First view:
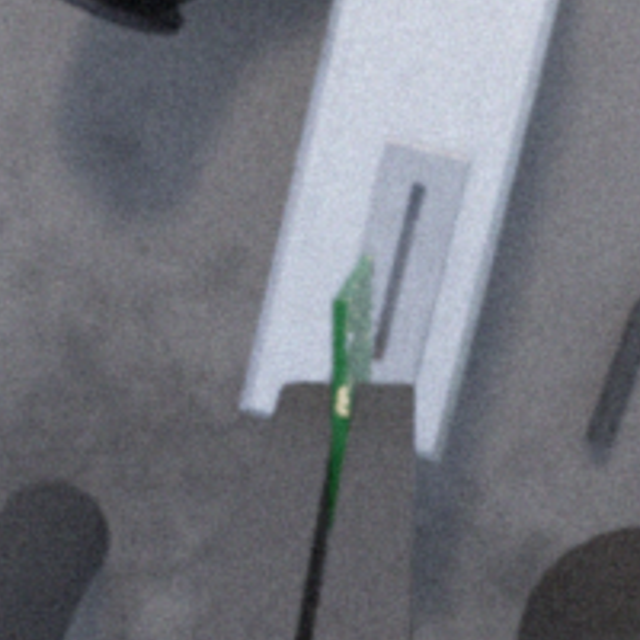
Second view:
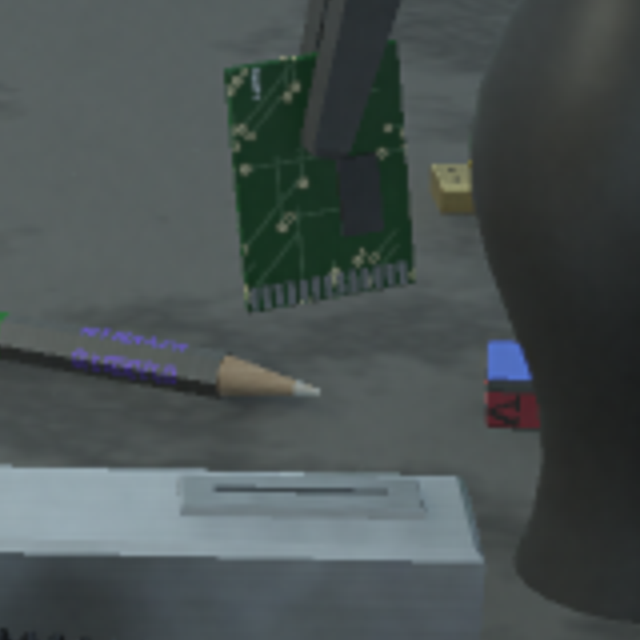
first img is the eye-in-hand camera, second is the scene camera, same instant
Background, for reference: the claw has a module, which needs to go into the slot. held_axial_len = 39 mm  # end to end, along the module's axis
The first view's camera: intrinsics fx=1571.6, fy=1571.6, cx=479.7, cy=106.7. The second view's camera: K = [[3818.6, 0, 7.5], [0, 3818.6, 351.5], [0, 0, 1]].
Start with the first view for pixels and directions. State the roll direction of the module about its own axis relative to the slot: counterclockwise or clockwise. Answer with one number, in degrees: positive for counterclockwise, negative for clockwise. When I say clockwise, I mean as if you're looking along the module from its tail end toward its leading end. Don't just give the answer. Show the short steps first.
Across its leading end, its midline runs from (360, 362) to (373, 362)
Matched to the slot, that would run from (360, 361) to (373, 364)
So it's rolled about 13° counterclockwise
Final answer: +13
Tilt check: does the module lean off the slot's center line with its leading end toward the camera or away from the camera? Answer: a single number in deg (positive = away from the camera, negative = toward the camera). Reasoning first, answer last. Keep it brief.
If it were straight, the module would be seen about 19° from end-on
It's seen about 11° from end-on
Its tail end leans 19 - 11 = 8° toward the camera, so its leading end points away from the camera
Final answer: +8
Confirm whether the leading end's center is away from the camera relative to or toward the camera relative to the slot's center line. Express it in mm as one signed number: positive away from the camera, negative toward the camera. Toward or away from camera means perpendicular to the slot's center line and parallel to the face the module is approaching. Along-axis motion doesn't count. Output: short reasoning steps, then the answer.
The first view: leading end at (366, 362), slot at (397, 273)
The second view: leading end at (331, 297), slot at (301, 490)
Let g be the gap along the axis, d the offset away from the first view's camera, and s the offset to the right in the first view
s ≈ 0.2 mm
In the first view it looks 11.7 mm out along the axis: 0.26 g + 0.96 d = 11.7
In the second view it looks 30.2 mm out along the axis: 0.92 g - 0.01 d + 0.4 s = 30.2
Solving: g = 32.8 mm, d = 3.3 mm
Final answer: +3.3
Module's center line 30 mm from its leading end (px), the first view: (346, 415)
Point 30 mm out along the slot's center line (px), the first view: (375, 332)
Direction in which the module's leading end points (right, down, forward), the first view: [0.00, -0.02, 1.00]
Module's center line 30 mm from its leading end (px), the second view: (315, 113)
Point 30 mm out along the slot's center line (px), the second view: (309, 313)
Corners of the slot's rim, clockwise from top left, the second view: (213, 486), (387, 489), (388, 494), (214, 491)
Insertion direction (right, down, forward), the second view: [-0.02, 0.93, 0.37]
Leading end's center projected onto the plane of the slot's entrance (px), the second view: (321, 491)
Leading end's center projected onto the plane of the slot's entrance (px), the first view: (391, 294)
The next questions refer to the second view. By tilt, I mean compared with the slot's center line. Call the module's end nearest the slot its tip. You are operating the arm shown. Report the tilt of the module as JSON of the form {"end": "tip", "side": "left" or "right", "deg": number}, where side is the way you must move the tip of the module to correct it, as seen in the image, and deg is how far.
{"end": "tip", "side": "left", "deg": 7}
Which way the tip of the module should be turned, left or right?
It should be turned to the left.
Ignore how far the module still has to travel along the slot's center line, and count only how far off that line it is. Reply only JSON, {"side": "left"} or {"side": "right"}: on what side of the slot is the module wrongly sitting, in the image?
{"side": "right"}
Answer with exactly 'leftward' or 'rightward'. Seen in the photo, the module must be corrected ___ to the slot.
leftward
